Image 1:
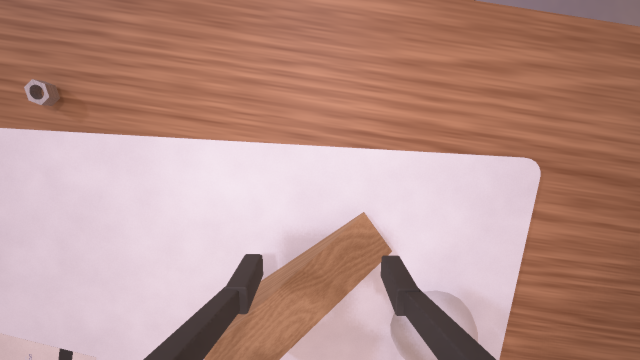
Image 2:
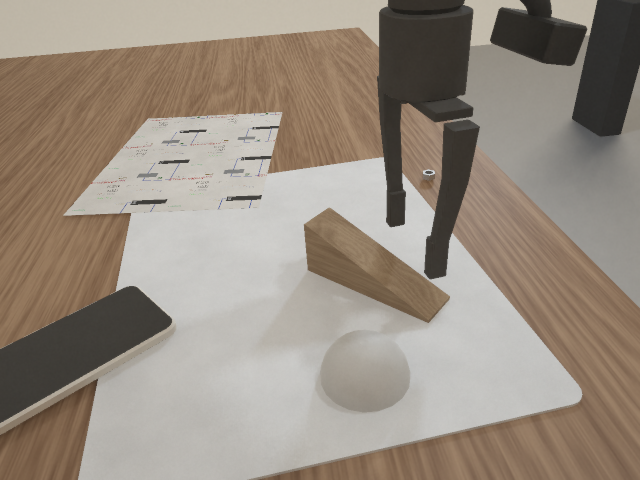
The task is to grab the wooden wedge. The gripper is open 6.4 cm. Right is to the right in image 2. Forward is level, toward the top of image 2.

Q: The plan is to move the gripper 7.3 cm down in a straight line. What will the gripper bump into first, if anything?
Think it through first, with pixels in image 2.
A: Path of the gripper's tip: (413, 246) to (410, 318)
Height above the table: 3.6 cm to -3.7 cm
After 3.0 cm, a finger hits the wooden wedge at (423, 304).
Answer: The wooden wedge
